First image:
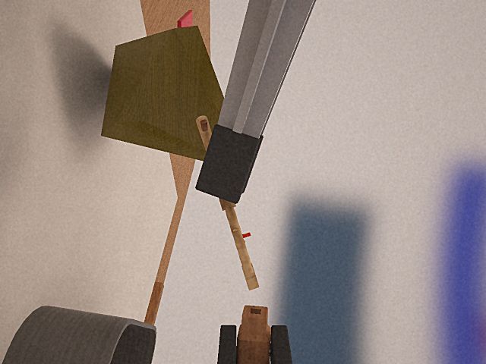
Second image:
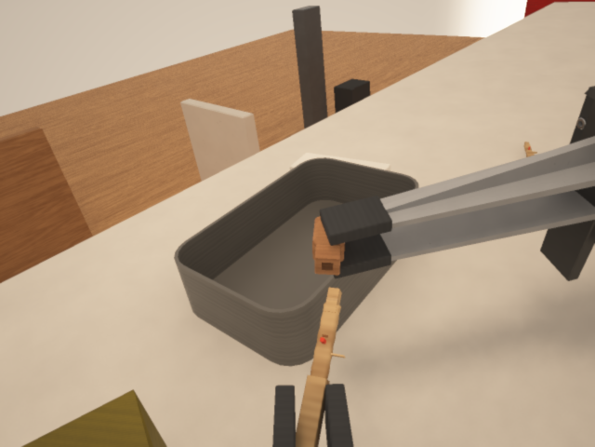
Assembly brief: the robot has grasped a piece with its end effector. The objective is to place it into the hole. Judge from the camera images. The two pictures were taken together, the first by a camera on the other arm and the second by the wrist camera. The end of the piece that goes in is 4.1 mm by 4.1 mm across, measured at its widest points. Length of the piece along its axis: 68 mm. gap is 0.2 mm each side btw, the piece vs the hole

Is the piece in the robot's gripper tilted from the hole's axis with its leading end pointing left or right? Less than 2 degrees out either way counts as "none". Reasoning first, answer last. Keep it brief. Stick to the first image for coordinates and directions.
Leading end at (253,287)
50 mm back along its center line: (215,163)
If it were straight, that would be at (259,155)
The difference has a component of 44.9 px left
At about 2.63 px/mm, that's 44.9 / 2.63 = 17.1 mm
Its tail end leans asin(17.1 / 50) = 20° that way, so its leading end points right
Answer: Right

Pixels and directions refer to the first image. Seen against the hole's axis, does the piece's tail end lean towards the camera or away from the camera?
Away

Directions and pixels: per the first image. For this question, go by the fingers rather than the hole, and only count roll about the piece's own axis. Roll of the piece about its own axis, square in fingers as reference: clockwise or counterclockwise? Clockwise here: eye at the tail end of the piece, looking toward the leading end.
Counterclockwise

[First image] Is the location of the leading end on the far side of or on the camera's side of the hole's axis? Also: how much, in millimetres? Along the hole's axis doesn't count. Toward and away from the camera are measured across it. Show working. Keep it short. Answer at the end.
The first image: leading end at (253,287), hole at (255,311)
The second image: leading end at (335,289), hole at (327,266)
Let g be the gap along the axis, d the offset away from the first image's camera, and s the offset to the right in the first image
s ≈ -1.0 mm
In the first image it looks 8.1 mm out along the axis: 0.9 g + 0.44 d = 8.1
In the second image it looks 3.5 mm across the axis (right is positive): -1.0 d - 0.09 s = 3.5
Solving: g = 10.7 mm, d = -3.4 mm
Answer: Camera's side, 3.4 mm

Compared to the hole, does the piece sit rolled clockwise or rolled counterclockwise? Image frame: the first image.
Counterclockwise
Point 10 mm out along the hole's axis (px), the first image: (256,286)
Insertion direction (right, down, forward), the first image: [-0.04, 1.00, 0.09]
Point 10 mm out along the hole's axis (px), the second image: (326,286)
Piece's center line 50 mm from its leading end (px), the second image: (307,439)
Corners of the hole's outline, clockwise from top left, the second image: (321,262), (333,263), (332,270), (321,270)
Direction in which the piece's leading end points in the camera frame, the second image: [0.22, -0.87, 0.45]
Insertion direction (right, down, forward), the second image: [0.10, -0.66, 0.75]
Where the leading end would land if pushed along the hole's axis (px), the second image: (336,268)
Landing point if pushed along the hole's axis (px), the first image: (252,315)

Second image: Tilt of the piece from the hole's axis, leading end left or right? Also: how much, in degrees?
Right, 8 degrees

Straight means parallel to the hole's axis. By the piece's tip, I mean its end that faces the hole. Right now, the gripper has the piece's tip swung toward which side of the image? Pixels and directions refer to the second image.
Right

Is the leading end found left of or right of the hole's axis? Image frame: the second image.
Right

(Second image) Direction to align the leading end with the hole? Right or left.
Left
